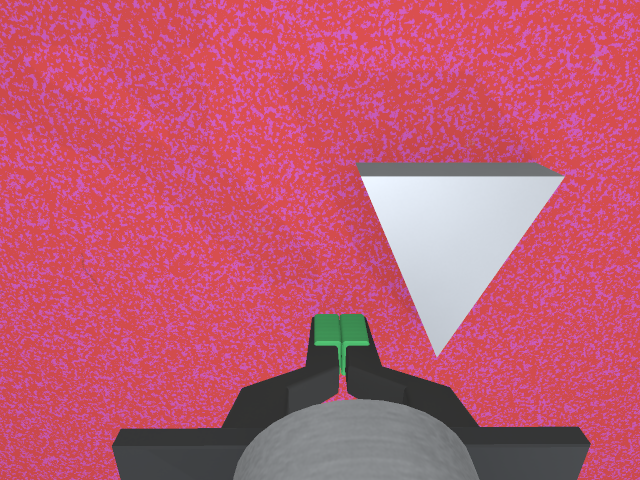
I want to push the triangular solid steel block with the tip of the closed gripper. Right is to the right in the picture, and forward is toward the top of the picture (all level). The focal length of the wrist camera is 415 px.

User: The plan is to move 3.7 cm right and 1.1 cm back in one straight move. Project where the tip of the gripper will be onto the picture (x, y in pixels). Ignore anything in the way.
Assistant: [433, 351]

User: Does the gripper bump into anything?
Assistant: Yes
